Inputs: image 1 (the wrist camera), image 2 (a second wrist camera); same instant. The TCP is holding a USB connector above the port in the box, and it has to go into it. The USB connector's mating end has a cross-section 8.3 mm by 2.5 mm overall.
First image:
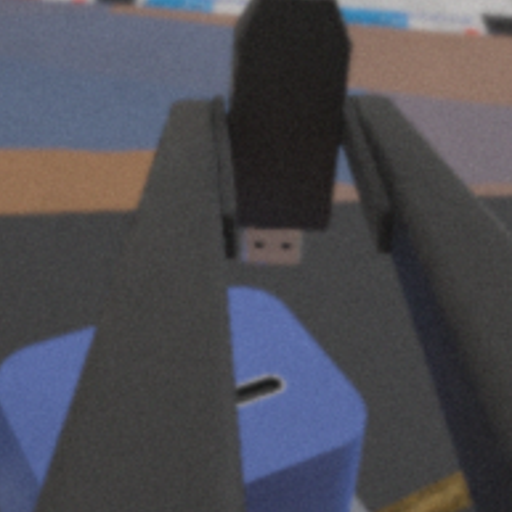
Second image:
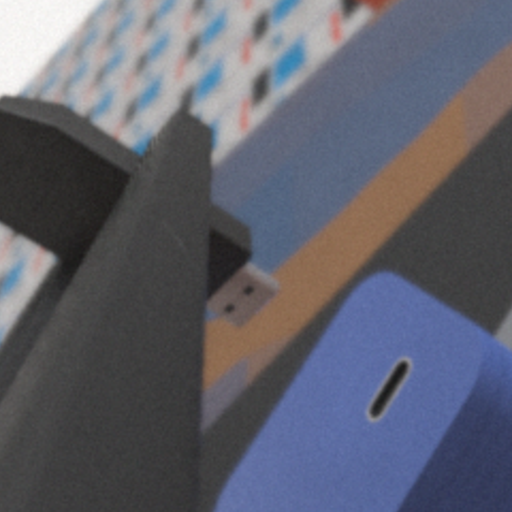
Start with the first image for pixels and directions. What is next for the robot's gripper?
Turn the USB connector 26 deg counterclockwise, as seen from its rear end. Then slide it straight in.
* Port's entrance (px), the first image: (254, 390)
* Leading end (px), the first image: (270, 259)
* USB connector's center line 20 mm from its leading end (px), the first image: (282, 136)
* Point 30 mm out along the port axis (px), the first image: (272, 222)
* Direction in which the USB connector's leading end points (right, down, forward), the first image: [-0.07, 0.91, 0.42]
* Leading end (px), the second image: (258, 305)
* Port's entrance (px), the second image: (389, 389)
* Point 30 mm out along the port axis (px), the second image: (220, 282)
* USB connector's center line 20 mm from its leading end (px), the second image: (130, 225)
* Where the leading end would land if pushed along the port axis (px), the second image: (390, 388)
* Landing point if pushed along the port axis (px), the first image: (256, 390)

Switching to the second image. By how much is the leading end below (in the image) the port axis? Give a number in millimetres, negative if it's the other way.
0
